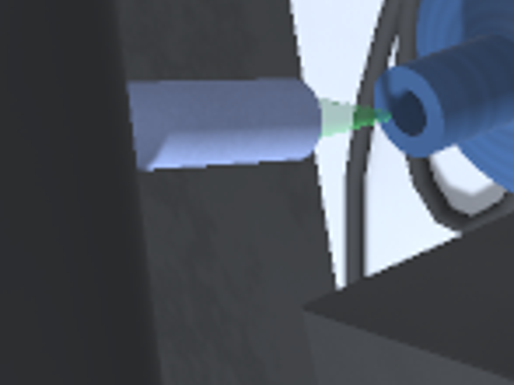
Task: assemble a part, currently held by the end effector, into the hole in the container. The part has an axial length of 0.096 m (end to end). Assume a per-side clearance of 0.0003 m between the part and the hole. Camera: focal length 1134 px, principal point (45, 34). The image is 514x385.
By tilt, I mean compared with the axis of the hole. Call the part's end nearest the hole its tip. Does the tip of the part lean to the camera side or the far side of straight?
It leans to the far side, by 10°.
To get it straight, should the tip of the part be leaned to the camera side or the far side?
Lean it 10° to the camera side.
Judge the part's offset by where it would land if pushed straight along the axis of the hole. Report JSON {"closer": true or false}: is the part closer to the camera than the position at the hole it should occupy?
{"closer": false}
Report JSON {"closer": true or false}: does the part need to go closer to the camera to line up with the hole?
{"closer": true}
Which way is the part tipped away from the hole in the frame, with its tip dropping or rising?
dropping
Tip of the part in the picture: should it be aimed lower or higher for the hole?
higher
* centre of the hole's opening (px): (407, 112)
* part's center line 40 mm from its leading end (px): (155, 124)
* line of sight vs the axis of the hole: 50 degrees
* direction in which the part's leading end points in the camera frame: [0.86, 0.01, 0.52]
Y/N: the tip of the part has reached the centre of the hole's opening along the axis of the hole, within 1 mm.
yes
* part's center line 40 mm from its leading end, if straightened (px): (146, 204)
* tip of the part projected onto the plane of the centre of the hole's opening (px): (390, 114)
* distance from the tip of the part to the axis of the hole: 4 mm
